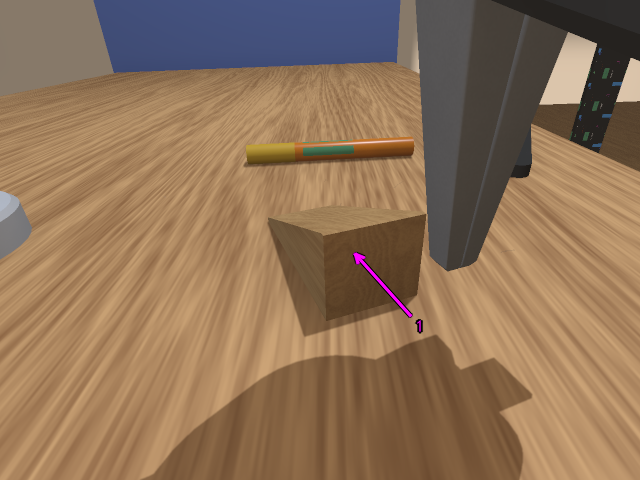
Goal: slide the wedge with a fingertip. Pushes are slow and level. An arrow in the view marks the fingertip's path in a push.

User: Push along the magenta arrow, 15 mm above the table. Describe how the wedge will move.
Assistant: It slides along with almost no turn.

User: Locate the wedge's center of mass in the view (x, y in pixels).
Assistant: (340, 242)
